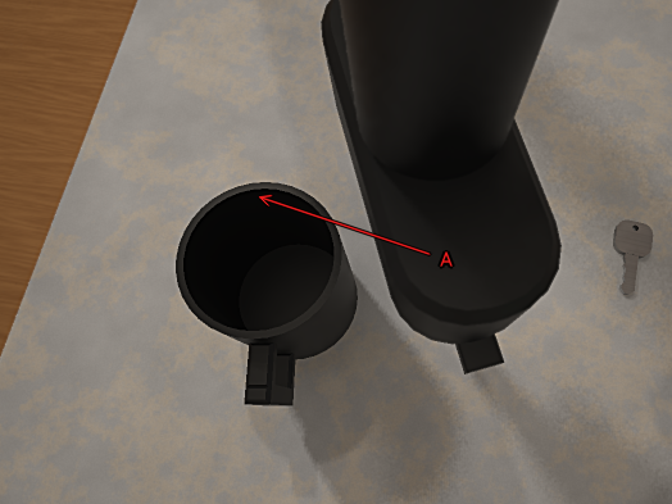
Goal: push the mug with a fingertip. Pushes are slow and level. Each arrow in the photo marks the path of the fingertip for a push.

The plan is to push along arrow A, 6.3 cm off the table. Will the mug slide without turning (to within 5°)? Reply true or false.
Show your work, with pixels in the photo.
The push goes from [429, 254] to [260, 197].
In the photo, it goes mostly left.
The center of mass is at [282, 294]. Projected to the push's height, it's at [267, 278].
The push's line passes above the center of mass.
Pushing left, above the center of mass, turns it counterclockwise.
Answer: false
